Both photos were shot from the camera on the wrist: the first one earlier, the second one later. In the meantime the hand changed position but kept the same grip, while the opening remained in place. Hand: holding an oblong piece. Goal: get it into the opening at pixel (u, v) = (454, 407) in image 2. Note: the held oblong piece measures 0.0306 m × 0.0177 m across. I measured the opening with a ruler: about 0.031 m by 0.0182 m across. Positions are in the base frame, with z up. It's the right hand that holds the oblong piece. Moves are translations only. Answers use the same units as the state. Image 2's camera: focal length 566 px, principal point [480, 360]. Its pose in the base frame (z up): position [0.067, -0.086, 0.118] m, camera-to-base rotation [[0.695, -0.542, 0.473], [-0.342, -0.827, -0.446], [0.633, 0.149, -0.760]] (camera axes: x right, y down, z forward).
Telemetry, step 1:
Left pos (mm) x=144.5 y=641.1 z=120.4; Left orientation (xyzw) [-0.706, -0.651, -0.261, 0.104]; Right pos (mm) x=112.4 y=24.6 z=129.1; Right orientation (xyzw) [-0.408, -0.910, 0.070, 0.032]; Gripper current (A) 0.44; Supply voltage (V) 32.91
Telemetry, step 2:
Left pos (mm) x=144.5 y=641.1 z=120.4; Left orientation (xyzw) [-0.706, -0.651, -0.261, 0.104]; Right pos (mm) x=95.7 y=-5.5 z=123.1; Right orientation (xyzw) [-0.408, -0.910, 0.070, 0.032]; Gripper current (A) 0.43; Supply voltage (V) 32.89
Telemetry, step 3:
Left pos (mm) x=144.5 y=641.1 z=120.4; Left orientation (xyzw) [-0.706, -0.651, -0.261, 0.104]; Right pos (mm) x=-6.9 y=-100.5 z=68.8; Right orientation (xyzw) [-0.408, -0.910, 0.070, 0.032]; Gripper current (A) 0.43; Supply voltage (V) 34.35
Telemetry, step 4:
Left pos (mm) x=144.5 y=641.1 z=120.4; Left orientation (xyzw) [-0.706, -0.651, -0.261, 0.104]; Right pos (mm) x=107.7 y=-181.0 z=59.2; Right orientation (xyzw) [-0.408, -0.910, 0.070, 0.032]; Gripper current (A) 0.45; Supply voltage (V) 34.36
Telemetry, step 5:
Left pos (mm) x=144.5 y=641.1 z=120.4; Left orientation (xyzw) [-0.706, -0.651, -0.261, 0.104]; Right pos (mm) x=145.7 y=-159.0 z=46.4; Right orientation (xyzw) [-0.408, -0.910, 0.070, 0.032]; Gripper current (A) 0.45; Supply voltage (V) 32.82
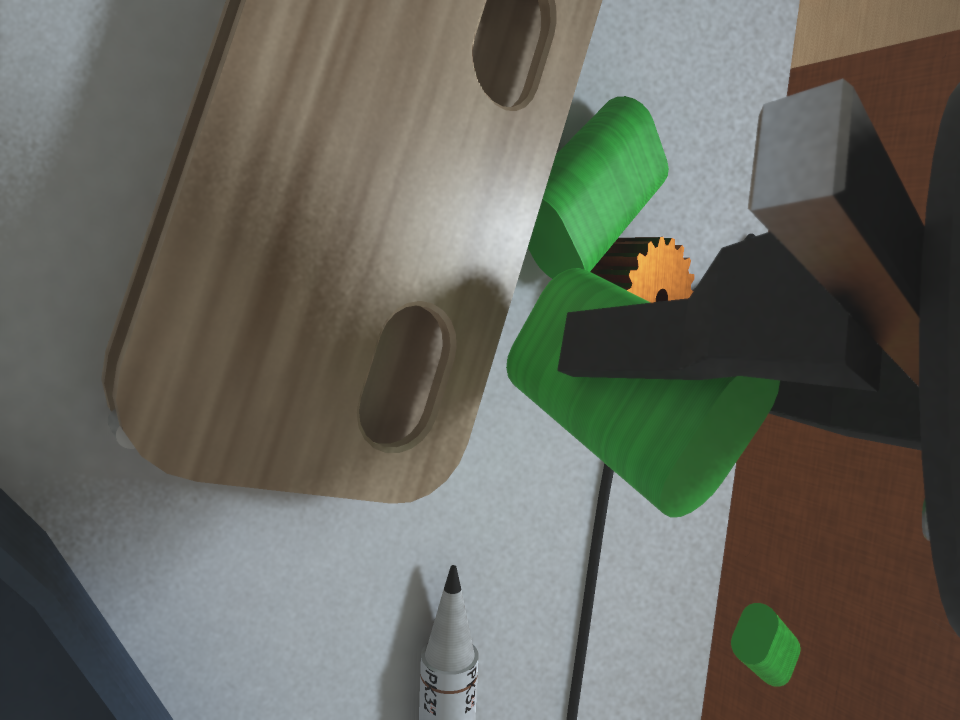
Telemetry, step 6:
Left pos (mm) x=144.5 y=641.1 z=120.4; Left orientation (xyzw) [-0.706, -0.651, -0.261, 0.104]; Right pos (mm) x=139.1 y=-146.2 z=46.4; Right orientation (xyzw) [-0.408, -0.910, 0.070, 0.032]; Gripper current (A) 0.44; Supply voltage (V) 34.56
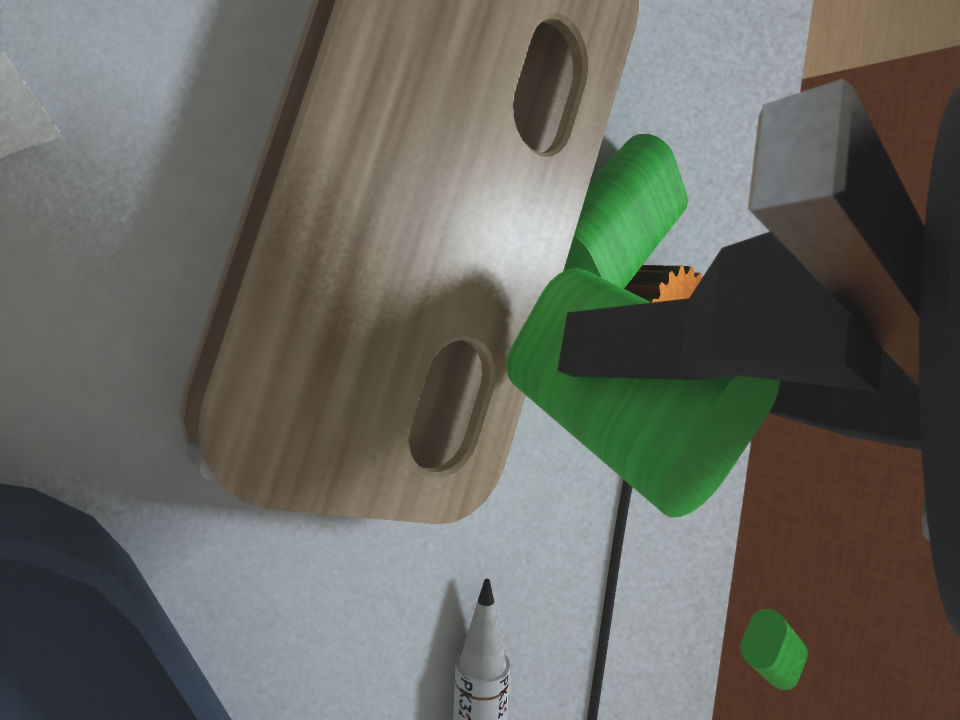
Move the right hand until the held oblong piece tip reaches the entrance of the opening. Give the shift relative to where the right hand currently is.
x=-24.7 y=-6.9 z=-12.0
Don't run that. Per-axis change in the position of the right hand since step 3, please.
x=146.0 y=-45.7 z=-22.4
